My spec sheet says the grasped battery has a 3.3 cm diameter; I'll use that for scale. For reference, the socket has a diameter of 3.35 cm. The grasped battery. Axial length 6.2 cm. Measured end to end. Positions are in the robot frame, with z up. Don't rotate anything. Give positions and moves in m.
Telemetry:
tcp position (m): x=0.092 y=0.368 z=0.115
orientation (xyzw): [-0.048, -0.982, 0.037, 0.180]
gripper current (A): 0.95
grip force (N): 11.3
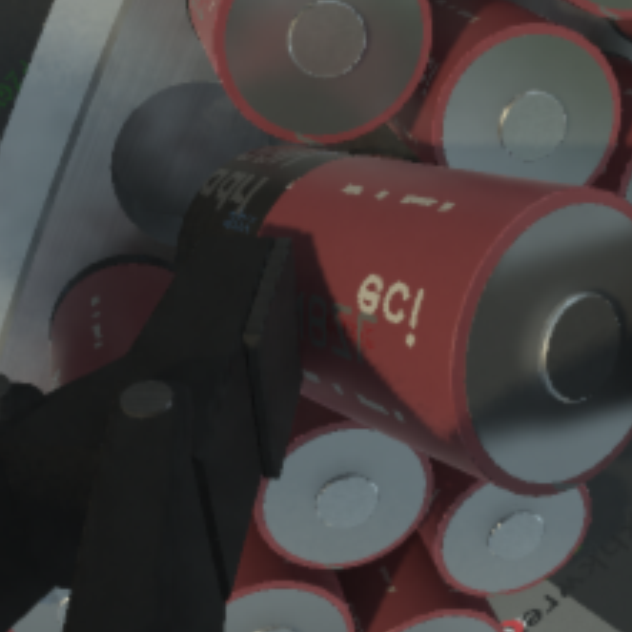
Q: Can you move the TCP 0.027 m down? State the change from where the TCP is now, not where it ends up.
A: x=0.000 y=0.000 z=-0.027
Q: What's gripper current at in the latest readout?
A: 0.95 A
